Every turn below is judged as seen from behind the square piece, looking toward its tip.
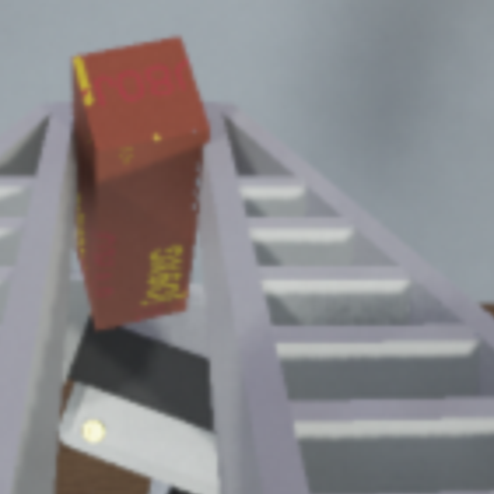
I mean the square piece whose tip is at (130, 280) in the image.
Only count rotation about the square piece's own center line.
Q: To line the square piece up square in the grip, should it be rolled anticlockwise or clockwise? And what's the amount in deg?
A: Clockwise, 14°

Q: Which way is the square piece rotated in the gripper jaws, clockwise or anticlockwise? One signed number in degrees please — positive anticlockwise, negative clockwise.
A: 14

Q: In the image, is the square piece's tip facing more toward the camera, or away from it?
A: Away
